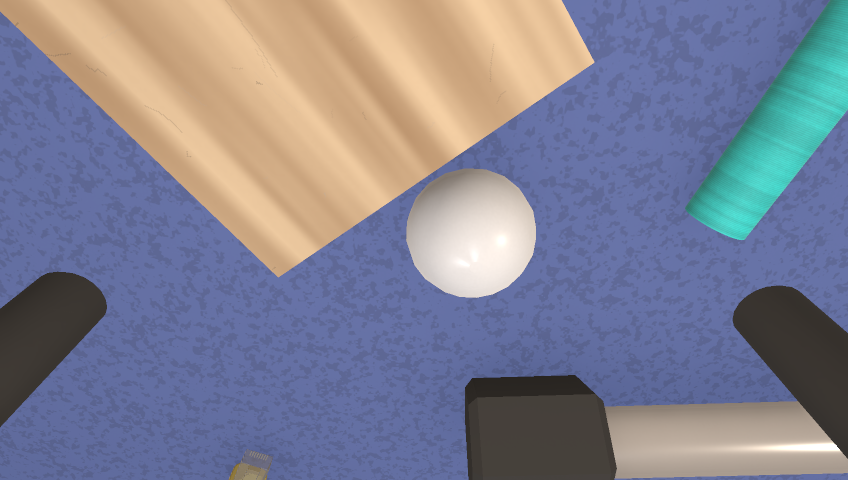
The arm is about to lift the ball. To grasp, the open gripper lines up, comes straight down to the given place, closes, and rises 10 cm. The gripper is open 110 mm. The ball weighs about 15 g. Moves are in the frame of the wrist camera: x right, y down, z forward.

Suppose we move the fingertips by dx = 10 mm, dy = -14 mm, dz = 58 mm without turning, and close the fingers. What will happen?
It's held firmly, and lifts cleanly.
